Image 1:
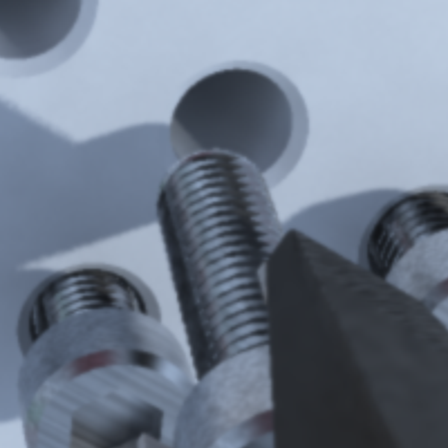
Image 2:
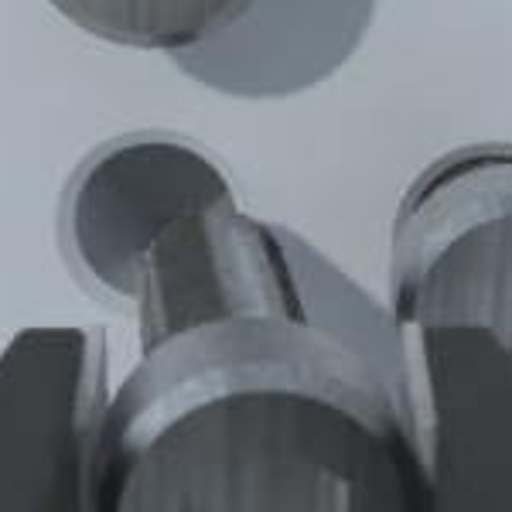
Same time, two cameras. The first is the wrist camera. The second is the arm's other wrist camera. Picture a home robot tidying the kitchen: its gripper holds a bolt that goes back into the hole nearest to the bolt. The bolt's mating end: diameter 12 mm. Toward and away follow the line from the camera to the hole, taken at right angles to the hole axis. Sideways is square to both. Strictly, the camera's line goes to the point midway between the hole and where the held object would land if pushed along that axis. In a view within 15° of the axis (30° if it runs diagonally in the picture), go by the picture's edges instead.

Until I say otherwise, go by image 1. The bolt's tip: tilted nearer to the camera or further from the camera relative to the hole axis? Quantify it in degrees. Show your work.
If it were straight, the bolt would be seen about 27° from end-on
It's seen about 30° from end-on
Its rear end leans 30 - 27 = 3° further from the camera, so its tip points nearer to the camera
Final answer: nearer, 3°
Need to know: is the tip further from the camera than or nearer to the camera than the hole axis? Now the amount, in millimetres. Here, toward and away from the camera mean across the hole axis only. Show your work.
Image 1: tip at (210, 197), hole at (233, 132)
Image 2: tip at (212, 278), hole at (154, 227)
Let g be the gap along the axis, d the offset away from image 1's camera, and s the offset to the right in image 1
s ≈ -5.0 mm
In image 1 it looks 5.0 mm out along the axis: 0.43 g + 0.9 d + 0.03 s = 5.0
In image 2 it looks 3.2 mm out along the axis: 0.26 g - 0.88 d - 0.39 s = 3.2
Solving: g = 9.2 mm, d = 1.3 mm
Final answer: further, 1.3 mm
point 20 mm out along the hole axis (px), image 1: (272, 212)
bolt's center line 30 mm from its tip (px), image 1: (259, 357)
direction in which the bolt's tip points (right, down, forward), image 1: [-0.08, -0.55, 0.83]
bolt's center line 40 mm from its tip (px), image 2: (248, 456)
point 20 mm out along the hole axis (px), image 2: (142, 297)
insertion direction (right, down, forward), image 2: [0.02, -0.35, 0.93]
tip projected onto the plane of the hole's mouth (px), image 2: (214, 247)
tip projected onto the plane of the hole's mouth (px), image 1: (196, 162)
